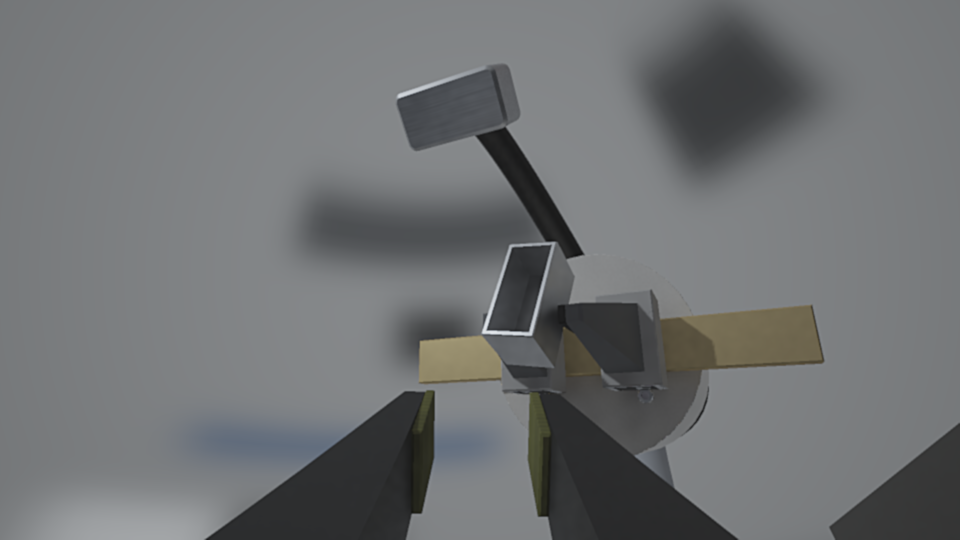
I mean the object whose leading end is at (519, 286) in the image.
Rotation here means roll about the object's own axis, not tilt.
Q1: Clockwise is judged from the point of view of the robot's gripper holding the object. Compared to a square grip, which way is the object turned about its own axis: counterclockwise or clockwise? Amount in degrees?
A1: 9° counterclockwise

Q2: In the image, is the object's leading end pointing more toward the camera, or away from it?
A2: toward
